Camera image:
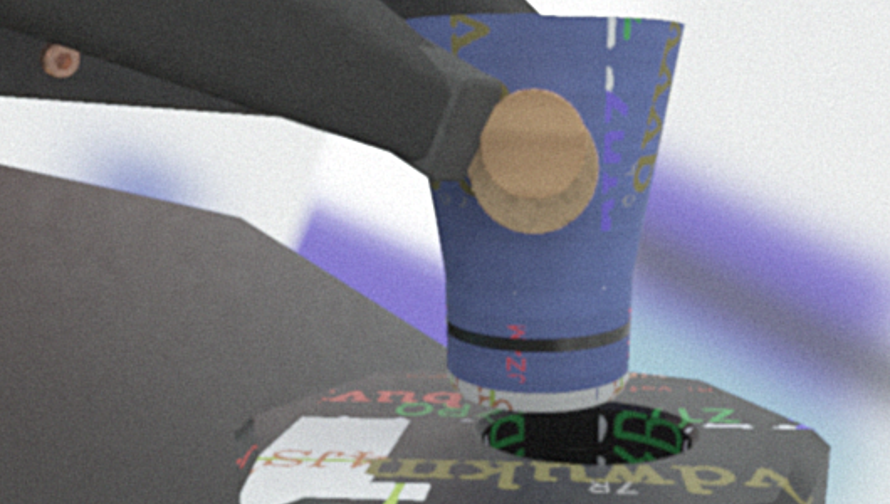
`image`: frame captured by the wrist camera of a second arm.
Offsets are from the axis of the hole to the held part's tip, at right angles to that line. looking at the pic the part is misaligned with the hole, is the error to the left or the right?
to the left
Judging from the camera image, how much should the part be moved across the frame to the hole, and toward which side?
6.5 mm toward the right
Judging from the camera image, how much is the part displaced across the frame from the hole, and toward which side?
6.5 mm toward the left
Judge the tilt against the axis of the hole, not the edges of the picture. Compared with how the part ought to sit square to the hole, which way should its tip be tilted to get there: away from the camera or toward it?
Toward it
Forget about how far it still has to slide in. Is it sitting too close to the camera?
No
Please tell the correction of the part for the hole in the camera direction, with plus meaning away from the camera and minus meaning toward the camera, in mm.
-3.2 mm
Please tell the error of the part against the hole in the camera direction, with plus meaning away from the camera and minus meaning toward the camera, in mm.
+3.2 mm
